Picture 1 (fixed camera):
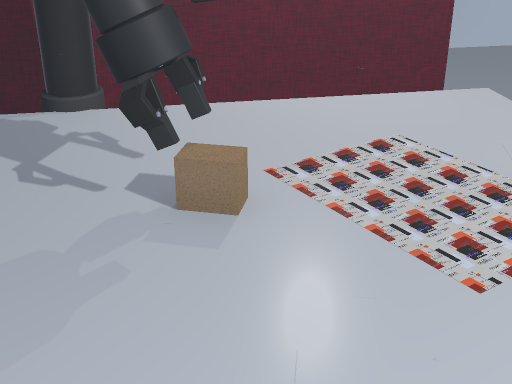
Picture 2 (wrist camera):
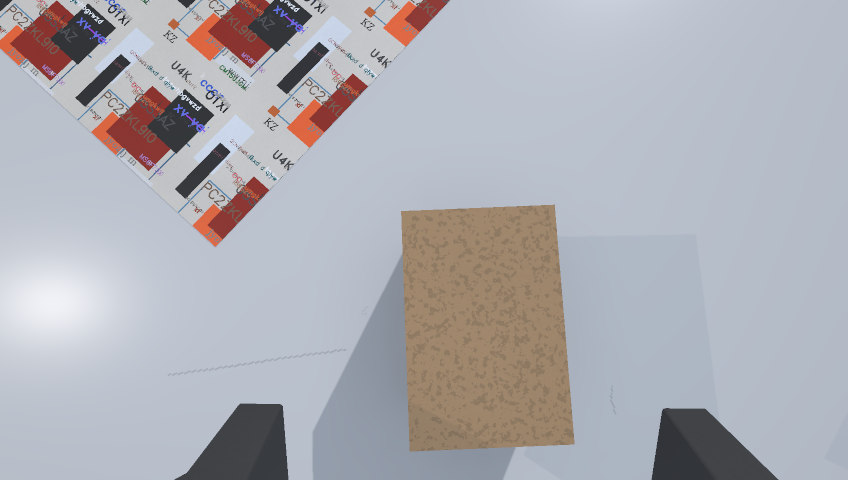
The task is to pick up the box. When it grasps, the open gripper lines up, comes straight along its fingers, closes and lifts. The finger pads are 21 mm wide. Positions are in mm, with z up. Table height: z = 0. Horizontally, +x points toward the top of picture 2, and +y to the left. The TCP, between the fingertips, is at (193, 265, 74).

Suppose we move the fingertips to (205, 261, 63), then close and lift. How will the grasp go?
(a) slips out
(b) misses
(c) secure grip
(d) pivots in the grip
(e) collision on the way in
b
